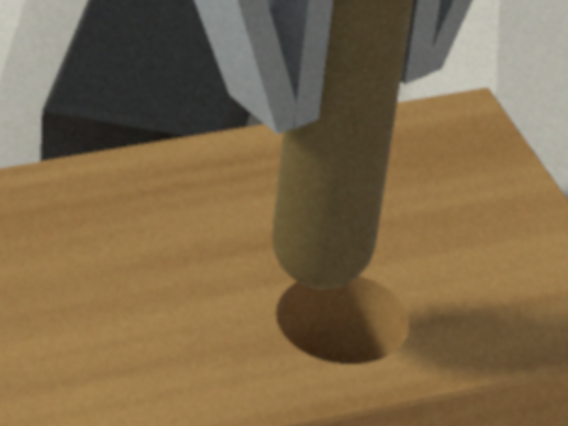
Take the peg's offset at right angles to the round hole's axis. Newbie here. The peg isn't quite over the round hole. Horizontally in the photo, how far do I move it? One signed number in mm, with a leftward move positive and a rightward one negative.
-2.5 mm
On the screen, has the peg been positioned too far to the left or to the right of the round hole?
It has been positioned too far to the left.
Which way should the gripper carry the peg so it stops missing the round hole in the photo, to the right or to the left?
It should carry it to the right.
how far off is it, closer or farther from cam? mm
closer, 2.3 mm
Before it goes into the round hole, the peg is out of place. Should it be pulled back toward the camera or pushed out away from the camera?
Pushed out
